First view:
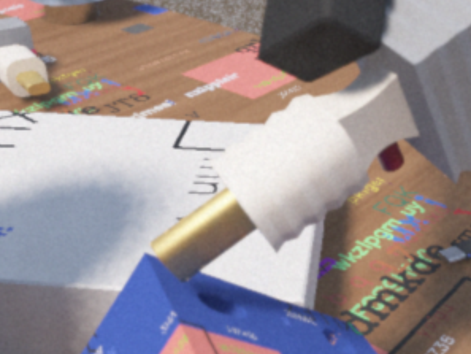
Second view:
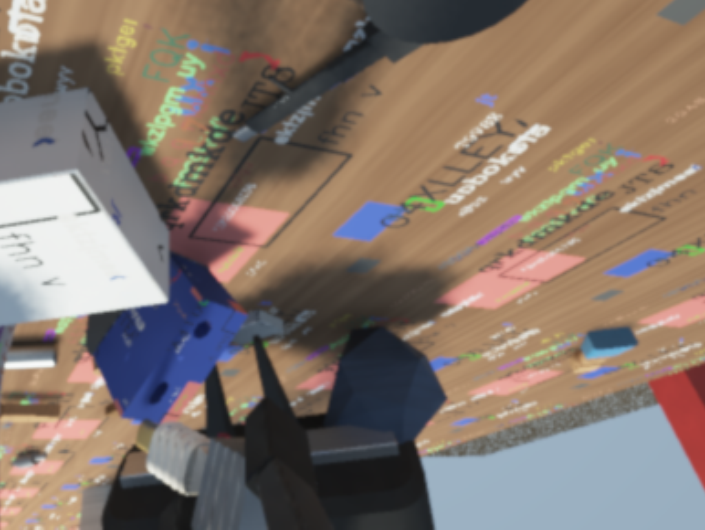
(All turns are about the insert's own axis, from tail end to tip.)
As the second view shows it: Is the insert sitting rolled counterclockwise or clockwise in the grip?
counterclockwise
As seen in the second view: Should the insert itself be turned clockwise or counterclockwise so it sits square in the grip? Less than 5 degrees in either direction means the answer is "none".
clockwise
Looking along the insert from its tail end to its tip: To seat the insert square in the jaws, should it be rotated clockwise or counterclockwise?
clockwise
